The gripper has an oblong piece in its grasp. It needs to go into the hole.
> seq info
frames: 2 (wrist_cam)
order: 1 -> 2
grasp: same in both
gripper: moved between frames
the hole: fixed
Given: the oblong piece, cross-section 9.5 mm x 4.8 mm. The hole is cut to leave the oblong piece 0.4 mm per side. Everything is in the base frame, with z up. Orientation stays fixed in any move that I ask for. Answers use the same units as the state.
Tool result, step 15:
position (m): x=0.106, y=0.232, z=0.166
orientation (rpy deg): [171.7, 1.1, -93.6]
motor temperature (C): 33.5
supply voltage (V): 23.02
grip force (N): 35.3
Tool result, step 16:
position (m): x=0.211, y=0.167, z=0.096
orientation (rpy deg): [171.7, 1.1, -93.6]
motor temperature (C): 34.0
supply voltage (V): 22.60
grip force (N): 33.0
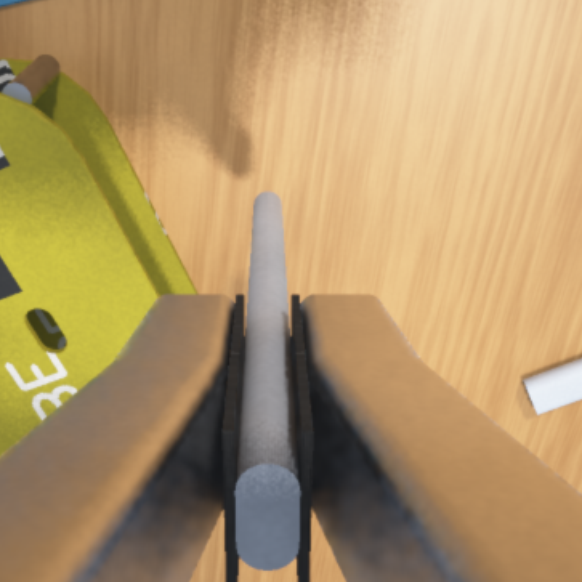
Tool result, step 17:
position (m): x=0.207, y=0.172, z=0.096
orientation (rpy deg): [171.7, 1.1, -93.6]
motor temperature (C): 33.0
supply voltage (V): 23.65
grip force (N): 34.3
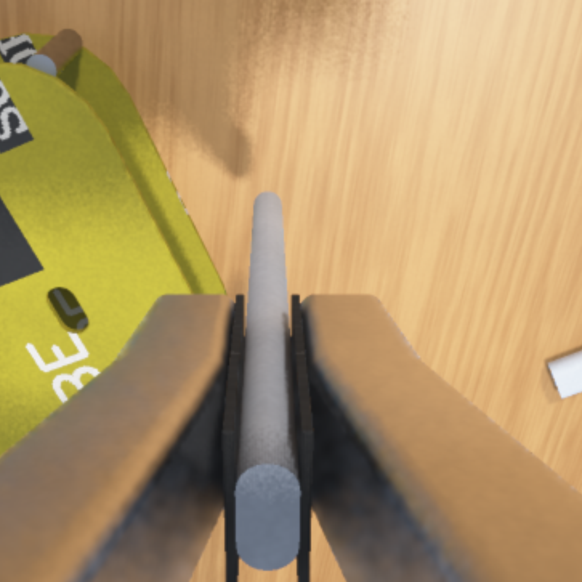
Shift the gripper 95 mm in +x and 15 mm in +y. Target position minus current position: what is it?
x=0.095, y=0.015, z=0.000
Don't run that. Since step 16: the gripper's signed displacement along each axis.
x=-0.004, y=0.005, z=0.000
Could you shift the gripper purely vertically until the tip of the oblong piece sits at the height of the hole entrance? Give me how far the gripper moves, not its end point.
x=0.000, y=0.000, z=-0.004
